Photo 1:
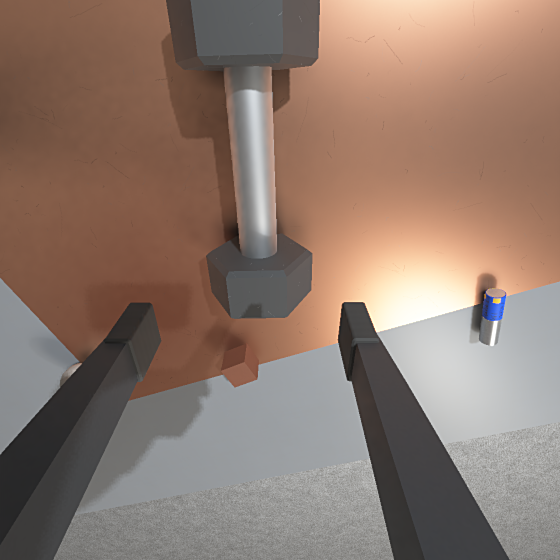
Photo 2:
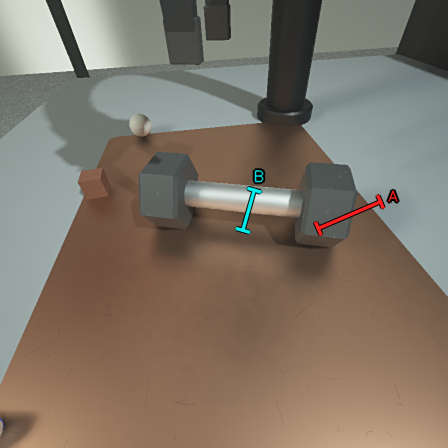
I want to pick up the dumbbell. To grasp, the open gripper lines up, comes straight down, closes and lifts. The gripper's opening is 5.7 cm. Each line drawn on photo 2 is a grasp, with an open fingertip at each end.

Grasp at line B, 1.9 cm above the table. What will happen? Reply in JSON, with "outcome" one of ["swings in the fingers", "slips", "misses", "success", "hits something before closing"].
{"outcome": "success"}
